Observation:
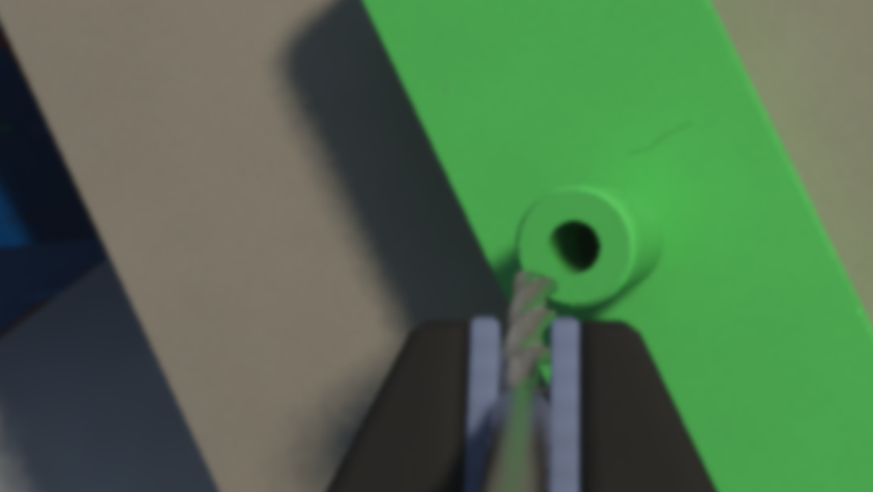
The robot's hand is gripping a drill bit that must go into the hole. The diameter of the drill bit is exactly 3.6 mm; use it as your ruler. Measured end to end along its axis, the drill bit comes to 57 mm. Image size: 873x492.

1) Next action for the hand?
Swing the drill bit's rear end 10 deg to the left and 11 deg toward the top of the picture, pivoting on its leading end. Shift the drill bit 1 mm to the right and 2 mm toward the top of the picture. Then push it straight in.
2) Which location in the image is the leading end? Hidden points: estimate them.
(536, 282)
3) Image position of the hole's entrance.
(574, 247)
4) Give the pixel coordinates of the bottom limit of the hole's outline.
(574, 273)
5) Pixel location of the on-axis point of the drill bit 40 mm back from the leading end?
(516, 465)
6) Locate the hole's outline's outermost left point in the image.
(547, 246)
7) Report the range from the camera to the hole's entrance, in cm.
13.8 cm
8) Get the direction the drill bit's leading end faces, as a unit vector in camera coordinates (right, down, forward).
[0.00, -0.21, 0.98]
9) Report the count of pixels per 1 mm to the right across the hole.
11.2
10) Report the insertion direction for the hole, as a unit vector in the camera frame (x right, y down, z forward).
[0.18, -0.02, 0.98]
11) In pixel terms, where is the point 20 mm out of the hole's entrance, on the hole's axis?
(525, 258)
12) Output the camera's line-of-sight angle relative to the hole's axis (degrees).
11 deg
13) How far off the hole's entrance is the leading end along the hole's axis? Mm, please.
Unclear when looking along the axis: about 3 to 18 mm. A side view would settle it.
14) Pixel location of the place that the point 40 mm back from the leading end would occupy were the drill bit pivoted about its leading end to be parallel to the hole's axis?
(390, 329)
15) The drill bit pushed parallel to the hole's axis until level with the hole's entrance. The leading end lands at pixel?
(561, 274)
